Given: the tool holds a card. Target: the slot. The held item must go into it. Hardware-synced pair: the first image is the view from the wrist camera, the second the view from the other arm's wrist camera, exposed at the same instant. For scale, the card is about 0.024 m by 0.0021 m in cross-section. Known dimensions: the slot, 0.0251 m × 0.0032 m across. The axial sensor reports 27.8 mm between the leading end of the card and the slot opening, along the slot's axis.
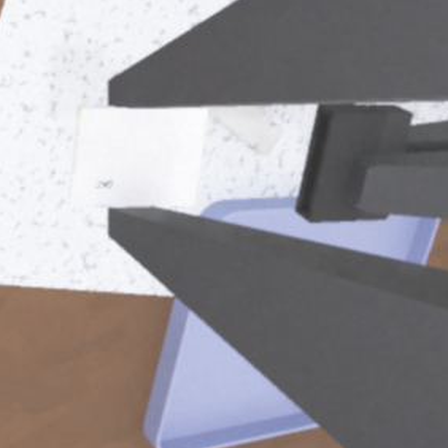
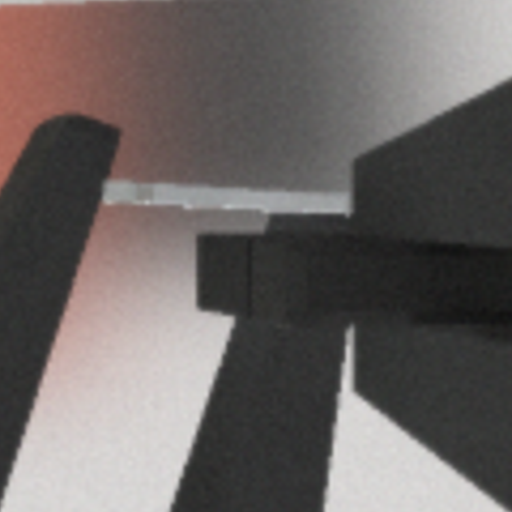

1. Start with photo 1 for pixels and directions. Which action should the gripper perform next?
Roll the card 3° clockwise, as seen from its rear end. Move the card 2.2 mm down in the image and 5.8 mm towards the camera. Then guide it straight in.
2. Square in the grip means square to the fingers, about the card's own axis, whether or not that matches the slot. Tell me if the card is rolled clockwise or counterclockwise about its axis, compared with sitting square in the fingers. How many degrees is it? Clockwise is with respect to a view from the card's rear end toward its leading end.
Clockwise, 16°
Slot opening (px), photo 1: (313, 163)
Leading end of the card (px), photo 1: (199, 156)
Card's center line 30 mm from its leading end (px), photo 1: (82, 157)
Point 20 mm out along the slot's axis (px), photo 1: (241, 165)
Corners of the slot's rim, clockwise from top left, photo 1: (319, 112), (328, 117), (306, 213), (298, 208)
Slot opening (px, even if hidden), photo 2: (343, 269)
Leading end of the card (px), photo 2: (242, 198)
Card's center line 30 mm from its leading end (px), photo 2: (155, 195)
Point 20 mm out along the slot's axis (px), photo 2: (266, 260)
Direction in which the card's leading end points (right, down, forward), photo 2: [0.28, 0.00, -0.96]
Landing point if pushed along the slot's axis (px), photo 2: (345, 202)
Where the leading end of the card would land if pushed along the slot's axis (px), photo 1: (298, 155)
